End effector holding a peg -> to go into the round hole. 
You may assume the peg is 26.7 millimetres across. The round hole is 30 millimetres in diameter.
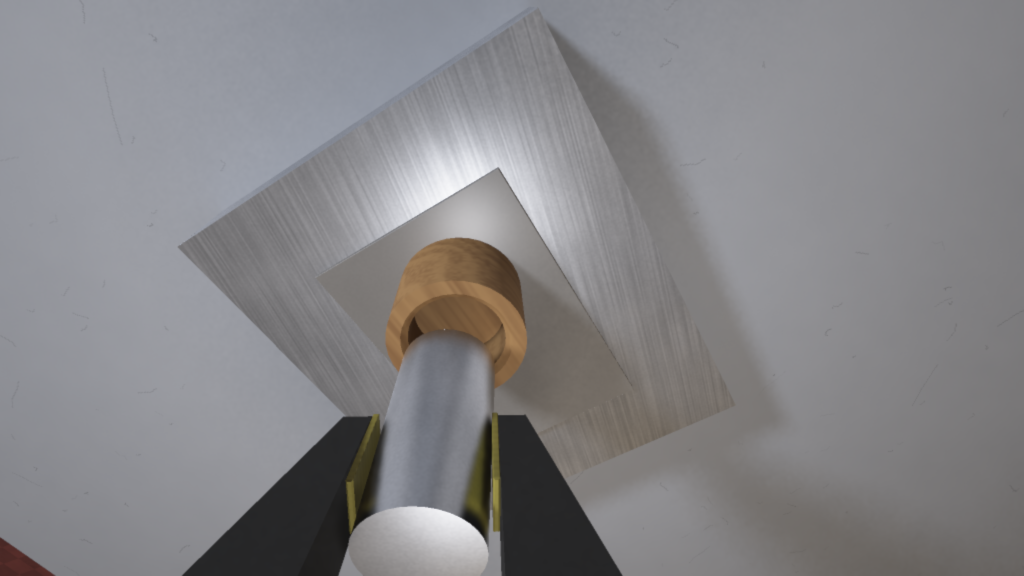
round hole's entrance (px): (456, 342)
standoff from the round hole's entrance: 10 mm
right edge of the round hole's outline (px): (505, 346)
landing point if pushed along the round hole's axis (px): (451, 347)
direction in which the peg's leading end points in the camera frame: [0.01, -0.47, 0.88]
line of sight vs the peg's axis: 38°
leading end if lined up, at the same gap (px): (454, 363)
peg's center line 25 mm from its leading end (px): (438, 430)
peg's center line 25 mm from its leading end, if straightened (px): (442, 430)
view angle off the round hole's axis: 35°
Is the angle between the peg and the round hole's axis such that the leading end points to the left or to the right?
right
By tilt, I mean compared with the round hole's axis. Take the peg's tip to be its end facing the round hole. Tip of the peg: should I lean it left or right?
Left.
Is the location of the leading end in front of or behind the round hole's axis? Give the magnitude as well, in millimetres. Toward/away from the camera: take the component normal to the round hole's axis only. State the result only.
2 mm behind
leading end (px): (448, 368)
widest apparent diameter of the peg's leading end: 93 px
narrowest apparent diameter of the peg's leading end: 74 px
